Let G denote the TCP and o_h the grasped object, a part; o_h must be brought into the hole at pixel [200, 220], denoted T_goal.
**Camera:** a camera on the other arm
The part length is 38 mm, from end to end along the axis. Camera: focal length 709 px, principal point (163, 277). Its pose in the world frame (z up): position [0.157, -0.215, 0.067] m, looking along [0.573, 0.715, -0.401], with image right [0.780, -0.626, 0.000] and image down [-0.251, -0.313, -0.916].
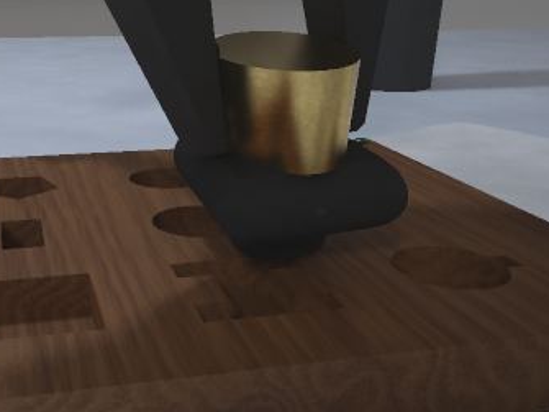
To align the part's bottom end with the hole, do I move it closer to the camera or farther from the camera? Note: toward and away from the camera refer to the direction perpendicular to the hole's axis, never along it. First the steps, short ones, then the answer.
Tip at (277, 240), hole at (200, 220)
Gap along the axis ≈ 1.0 mm
Pushed straight in, it lands at (277, 245)
Its miss has a component of 21.8 px closer to the camera
Scale that way ≈ 1.61 px/mm
Offset = 21.8 / 1.61 = 13.5 mm
Final answer: Farther

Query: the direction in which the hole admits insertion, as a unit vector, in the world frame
[0.00, 0.00, -1.00]

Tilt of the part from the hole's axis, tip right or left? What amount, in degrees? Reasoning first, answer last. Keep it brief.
Tip at (277, 240)
30 mm back along its center line: (278, 90)
If it were straight, that would be at (288, 88)
The difference has a component of 10.5 px left
At about 5.5 px/mm, that's 10.5 / 5.5 = 1.9 mm
Its upper end leans asin(1.9 / 30) = 4° that way, so its tip points right
Final answer: Right, 4°

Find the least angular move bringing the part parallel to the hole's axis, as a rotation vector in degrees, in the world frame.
[0, 5, 0]

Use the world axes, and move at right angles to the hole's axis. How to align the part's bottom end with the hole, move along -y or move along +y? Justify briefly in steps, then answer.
Move right ≈ -16.5 mm, along [0.71, -0.71, 0.00]
Move farther from the camera ≈ 13.5 mm, along [0.71, 0.71, 0.00]
y: -16.5 × -0.71 + 13.5 × 0.71 = 21.3 mm
Final answer: +y

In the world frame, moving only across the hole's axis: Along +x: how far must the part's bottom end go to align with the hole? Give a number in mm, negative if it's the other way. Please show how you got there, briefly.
Move right ≈ -16.5 mm, along [0.71, -0.71, 0.00]
Move farther from the camera ≈ 13.5 mm, along [0.71, 0.71, 0.00]
x: -16.5 × 0.71 + 13.5 × 0.71 = -2.1 mm
Final answer: -2.1

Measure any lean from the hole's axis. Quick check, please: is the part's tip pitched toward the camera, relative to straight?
No

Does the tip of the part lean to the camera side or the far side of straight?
It leans to the far side, by 4°.
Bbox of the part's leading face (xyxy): [233, 223, 323, 260]
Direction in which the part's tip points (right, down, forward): [0.07, 0.89, 0.45]
